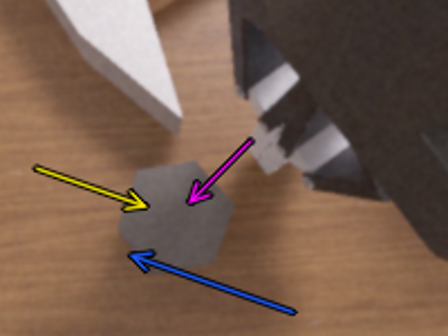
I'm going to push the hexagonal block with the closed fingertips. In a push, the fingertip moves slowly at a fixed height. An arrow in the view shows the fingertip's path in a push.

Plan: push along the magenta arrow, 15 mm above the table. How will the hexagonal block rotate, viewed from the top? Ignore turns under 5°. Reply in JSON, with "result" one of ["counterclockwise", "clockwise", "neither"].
{"result": "neither"}
